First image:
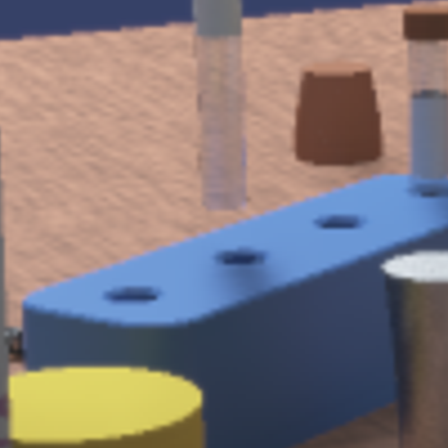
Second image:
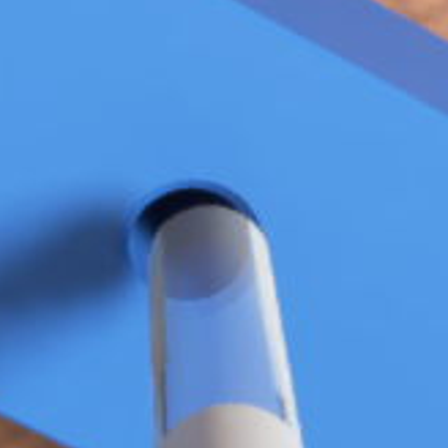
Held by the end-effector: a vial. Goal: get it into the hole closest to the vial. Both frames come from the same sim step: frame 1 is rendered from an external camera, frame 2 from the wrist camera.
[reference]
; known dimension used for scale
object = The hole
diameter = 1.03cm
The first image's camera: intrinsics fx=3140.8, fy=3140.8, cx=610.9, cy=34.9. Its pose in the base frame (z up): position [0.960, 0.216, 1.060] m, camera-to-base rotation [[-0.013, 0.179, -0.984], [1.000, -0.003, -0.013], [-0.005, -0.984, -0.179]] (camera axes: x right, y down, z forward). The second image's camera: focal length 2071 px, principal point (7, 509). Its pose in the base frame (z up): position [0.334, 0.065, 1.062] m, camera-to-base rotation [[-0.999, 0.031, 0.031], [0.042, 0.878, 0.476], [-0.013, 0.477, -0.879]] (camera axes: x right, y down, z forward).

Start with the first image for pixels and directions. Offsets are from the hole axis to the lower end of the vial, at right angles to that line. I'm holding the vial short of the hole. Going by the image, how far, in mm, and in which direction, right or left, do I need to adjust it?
3 mm, right

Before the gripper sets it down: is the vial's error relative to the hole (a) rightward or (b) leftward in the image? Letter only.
b

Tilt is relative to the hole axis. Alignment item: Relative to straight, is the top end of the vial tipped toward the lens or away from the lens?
The top end is tipped 1.9° toward the lens.

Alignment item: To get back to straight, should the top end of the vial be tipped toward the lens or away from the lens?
The top end should be tipped 1.9° away from the lens.

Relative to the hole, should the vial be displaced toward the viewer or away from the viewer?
Toward the viewer

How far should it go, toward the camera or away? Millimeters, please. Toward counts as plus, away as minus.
+1 mm

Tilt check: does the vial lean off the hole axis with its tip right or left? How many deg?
0.5° right
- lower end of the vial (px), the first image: (224, 205)
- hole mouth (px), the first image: (241, 256)
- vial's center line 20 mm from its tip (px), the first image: (221, 112)
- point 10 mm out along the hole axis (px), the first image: (240, 210)
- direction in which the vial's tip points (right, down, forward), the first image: [0.01, 0.98, 0.21]
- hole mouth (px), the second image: (189, 249)
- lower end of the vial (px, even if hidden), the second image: (207, 259)
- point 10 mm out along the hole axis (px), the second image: (197, 295)
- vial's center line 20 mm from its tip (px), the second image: (218, 363)
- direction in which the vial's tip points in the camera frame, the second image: [0.05, -0.47, 0.88]
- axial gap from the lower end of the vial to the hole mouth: 11 mm
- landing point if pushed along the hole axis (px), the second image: (198, 211)
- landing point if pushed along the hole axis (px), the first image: (226, 255)
